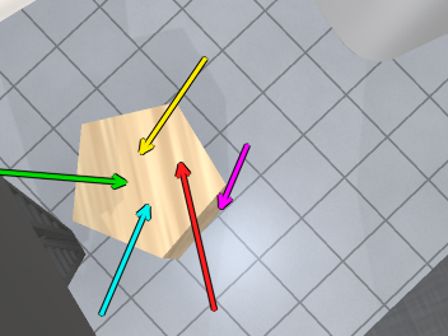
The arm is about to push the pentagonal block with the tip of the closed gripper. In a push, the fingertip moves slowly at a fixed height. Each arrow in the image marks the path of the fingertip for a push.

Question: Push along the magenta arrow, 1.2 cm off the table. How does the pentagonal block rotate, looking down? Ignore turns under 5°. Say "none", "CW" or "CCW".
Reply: CW
